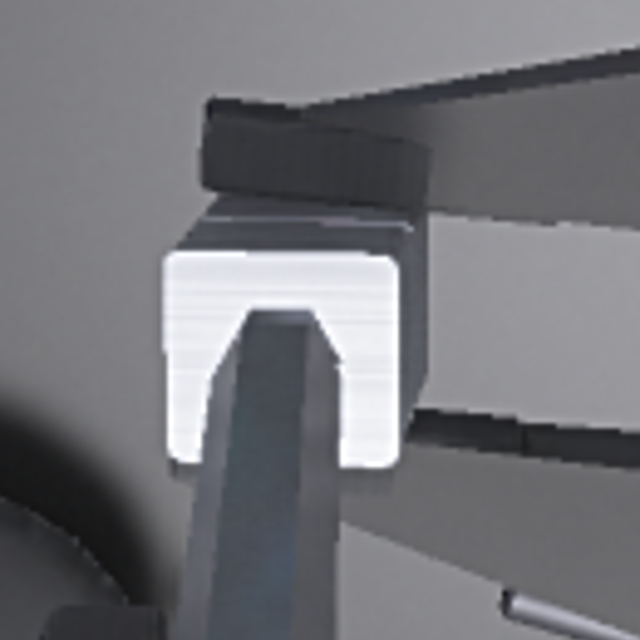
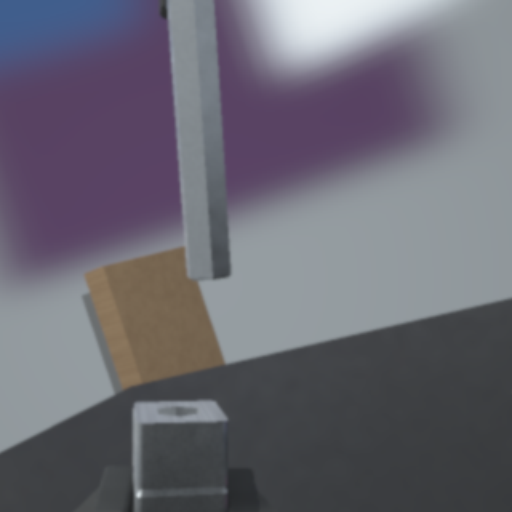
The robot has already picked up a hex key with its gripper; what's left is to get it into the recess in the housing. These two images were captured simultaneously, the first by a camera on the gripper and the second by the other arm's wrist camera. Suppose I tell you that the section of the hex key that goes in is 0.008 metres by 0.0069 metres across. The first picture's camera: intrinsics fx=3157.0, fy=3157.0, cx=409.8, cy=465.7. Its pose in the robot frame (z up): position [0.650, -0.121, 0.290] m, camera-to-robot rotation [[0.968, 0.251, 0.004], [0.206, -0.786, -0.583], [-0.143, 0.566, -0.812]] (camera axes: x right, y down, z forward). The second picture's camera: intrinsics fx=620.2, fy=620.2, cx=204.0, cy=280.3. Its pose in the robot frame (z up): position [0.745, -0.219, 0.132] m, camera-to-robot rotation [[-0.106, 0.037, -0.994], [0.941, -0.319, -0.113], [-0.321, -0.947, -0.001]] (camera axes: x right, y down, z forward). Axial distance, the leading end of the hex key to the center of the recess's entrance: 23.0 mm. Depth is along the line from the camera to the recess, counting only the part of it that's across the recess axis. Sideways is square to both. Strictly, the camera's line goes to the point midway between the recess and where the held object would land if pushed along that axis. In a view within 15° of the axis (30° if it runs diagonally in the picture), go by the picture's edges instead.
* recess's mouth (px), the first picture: (281, 359)
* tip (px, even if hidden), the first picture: (276, 374)
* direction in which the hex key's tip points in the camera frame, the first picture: [-0.01, -0.36, 0.93]
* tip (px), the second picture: (209, 277)
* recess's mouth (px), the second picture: (178, 411)
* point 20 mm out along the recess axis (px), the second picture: (179, 295)
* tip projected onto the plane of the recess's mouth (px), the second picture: (208, 414)
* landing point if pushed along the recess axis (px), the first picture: (322, 292)
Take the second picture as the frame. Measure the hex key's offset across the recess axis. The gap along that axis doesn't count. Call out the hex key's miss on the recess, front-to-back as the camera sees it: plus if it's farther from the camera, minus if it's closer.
-2.3 mm
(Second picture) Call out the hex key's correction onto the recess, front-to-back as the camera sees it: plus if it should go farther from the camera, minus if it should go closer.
+2.3 mm
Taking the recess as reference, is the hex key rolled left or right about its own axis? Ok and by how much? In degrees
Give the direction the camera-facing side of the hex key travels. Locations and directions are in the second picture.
0.0 degrees
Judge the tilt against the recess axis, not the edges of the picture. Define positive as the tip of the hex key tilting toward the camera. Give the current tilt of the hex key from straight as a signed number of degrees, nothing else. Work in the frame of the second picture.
-6.8
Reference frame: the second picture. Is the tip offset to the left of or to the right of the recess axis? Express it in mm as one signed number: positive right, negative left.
+5.1
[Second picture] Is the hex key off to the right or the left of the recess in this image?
The right
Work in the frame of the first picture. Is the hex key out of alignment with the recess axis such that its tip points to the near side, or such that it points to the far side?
near side
